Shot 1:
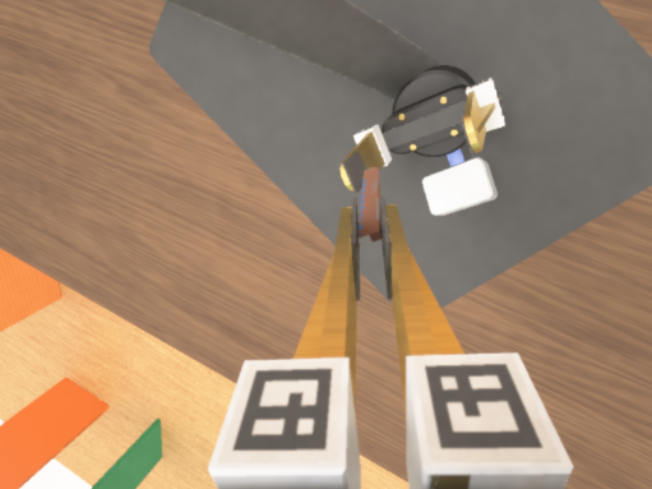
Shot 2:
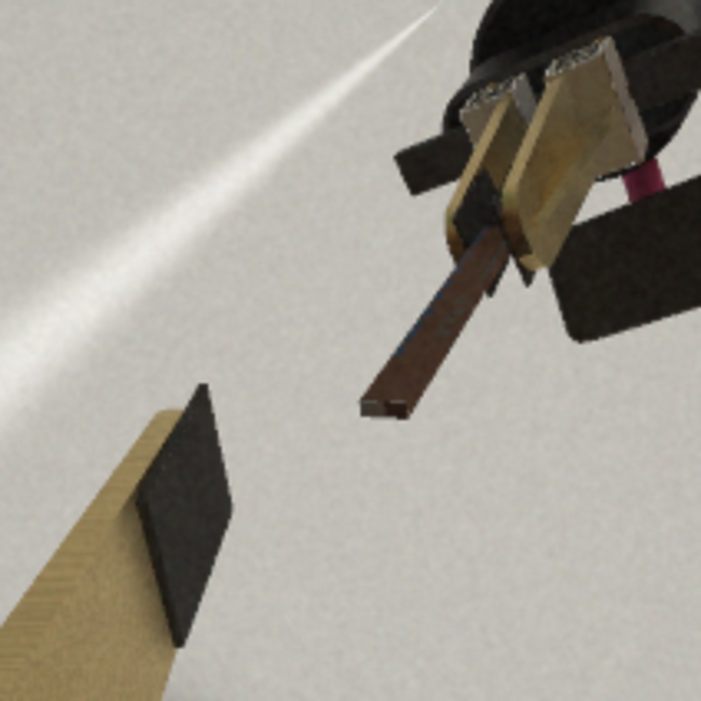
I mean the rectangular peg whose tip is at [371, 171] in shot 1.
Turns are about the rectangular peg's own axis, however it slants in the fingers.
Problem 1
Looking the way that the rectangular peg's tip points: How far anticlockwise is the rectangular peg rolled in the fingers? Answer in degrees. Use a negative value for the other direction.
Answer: 19
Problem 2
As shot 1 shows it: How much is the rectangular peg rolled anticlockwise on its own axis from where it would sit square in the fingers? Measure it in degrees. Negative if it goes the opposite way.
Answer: 19
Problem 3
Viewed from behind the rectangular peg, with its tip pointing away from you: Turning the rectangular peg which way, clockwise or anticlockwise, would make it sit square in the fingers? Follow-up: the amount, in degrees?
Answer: Clockwise, 19 degrees
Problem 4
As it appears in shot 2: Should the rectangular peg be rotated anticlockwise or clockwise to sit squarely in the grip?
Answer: Anticlockwise
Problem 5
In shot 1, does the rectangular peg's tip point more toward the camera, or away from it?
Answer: Away
